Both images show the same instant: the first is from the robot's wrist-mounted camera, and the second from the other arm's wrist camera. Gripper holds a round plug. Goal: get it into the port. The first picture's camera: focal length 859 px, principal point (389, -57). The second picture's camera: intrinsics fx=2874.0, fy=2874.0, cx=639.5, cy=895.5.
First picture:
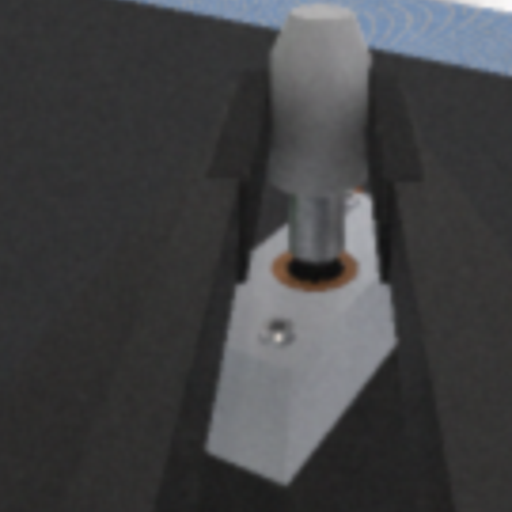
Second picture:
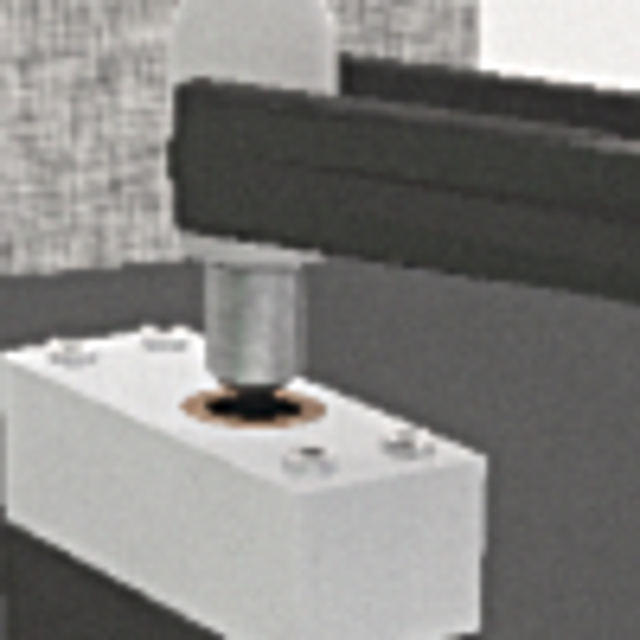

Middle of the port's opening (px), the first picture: (315, 267)
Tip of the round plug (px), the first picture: (316, 254)
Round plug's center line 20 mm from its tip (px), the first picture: (318, 141)
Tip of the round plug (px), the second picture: (254, 383)
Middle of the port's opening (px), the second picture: (253, 407)
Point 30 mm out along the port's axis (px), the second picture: (254, 106)
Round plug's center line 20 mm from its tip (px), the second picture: (254, 185)
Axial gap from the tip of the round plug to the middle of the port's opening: 2.5 mm
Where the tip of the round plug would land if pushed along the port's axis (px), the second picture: (254, 407)
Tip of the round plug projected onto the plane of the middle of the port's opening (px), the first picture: (315, 267)
